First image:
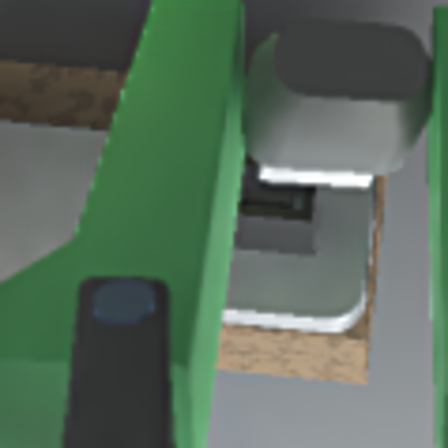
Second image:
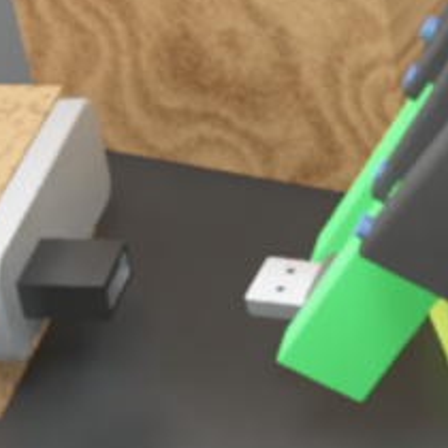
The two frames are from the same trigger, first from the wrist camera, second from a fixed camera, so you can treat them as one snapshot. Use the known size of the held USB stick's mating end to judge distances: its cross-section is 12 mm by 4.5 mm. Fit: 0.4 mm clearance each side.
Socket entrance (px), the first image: [255, 186]
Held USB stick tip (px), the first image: [314, 163]
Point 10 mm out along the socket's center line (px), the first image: [250, 161]
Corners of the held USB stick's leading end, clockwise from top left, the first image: [260, 141], [369, 147], [368, 186], [258, 180]
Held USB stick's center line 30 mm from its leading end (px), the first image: [348, 66]
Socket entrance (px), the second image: [118, 280]
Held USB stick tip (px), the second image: [258, 286]
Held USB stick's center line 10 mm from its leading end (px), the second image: [309, 291]
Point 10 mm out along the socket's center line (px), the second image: [169, 281]
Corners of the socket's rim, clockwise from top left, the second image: [124, 250], [129, 272], [111, 310], [106, 288]
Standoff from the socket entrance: 30.7 mm
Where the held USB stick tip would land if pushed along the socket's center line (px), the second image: [98, 281]
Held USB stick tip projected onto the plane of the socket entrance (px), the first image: [321, 239]
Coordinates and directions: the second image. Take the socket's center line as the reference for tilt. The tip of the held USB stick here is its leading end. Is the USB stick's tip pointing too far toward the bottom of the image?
No
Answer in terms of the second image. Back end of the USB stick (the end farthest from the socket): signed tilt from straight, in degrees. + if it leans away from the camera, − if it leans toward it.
-6°
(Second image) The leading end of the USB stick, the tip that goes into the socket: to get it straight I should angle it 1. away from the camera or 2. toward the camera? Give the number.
2
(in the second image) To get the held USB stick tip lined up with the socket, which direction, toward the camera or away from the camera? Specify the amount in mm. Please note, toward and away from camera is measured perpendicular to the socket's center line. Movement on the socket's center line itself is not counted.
Away, 11.1 mm
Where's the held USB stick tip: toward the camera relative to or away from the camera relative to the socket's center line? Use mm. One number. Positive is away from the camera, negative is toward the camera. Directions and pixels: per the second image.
-11.1
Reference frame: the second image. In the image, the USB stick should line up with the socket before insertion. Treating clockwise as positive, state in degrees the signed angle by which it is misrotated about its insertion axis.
-5°
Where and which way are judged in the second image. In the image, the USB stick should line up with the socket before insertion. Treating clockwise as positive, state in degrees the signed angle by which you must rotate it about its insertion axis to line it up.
+5°
